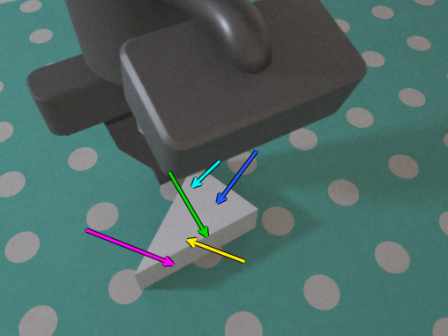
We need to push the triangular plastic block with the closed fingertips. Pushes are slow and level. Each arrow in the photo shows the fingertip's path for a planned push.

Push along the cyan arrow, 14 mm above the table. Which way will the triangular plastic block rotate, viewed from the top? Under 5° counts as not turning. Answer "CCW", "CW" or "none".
CCW
